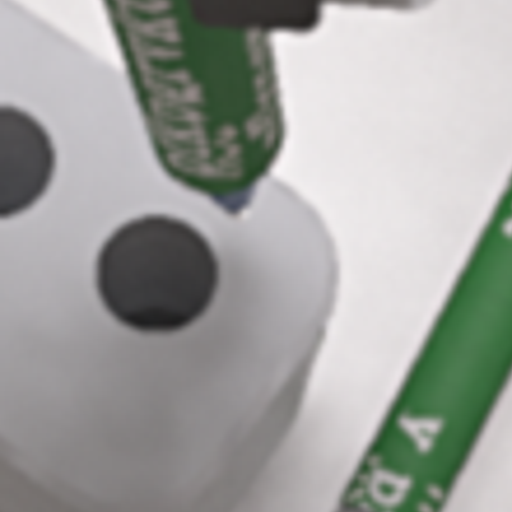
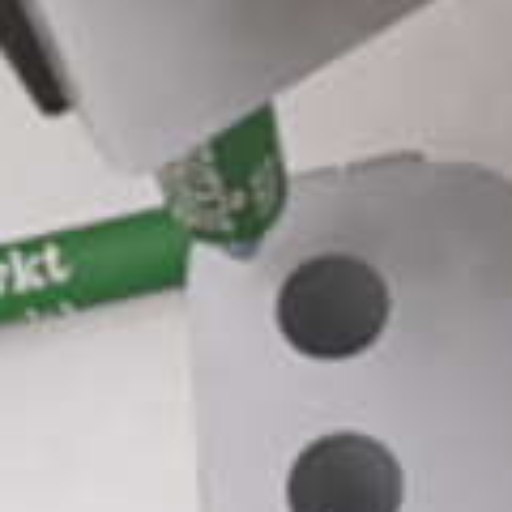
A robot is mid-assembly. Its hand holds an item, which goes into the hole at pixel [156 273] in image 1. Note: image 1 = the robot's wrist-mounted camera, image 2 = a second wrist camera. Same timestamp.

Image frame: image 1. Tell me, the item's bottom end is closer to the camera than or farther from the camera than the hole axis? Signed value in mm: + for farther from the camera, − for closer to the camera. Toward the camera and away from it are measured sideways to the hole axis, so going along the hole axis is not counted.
+4.4
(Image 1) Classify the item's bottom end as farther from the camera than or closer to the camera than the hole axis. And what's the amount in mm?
farther, 4.4 mm
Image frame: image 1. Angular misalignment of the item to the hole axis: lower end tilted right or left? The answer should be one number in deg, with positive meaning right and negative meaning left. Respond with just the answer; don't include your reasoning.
+7
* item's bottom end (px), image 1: (239, 215)
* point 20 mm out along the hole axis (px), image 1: (158, 202)
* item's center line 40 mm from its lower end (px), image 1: (194, 37)
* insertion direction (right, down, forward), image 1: [-0.06, 0.21, 0.98]
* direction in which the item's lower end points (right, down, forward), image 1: [0.06, 0.21, 0.98]
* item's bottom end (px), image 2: (247, 262)
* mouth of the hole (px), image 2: (332, 306)
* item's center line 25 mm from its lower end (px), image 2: (222, 173)
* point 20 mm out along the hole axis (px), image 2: (304, 223)
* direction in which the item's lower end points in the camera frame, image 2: [0.06, 0.21, 0.98]
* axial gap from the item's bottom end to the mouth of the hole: 4.7 mm
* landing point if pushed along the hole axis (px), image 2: (255, 281)
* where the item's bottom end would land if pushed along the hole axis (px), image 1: (236, 231)
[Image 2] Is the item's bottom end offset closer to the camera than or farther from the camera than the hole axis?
farther
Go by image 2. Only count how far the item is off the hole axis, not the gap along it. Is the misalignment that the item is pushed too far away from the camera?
Yes
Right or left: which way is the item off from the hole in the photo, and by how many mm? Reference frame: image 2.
Left, 6.0 mm
